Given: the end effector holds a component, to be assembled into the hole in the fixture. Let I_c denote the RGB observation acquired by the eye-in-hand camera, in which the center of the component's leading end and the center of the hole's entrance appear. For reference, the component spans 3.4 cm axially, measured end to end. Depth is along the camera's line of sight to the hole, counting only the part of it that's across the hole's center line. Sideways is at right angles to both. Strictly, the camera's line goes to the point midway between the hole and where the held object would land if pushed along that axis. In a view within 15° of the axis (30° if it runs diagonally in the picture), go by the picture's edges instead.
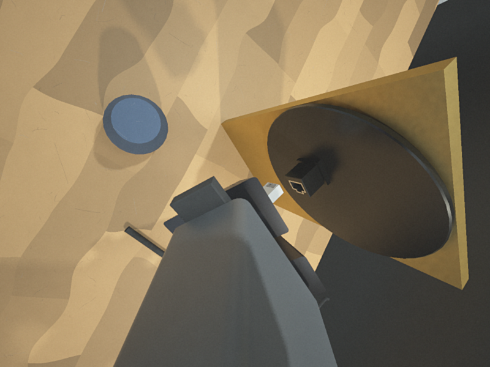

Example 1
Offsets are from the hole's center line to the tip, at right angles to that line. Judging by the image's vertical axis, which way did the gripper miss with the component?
Up

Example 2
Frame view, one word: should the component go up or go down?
down

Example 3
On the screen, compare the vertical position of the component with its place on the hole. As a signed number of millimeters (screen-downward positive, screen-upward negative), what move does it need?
+9.5 mm

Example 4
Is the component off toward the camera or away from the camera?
toward the camera
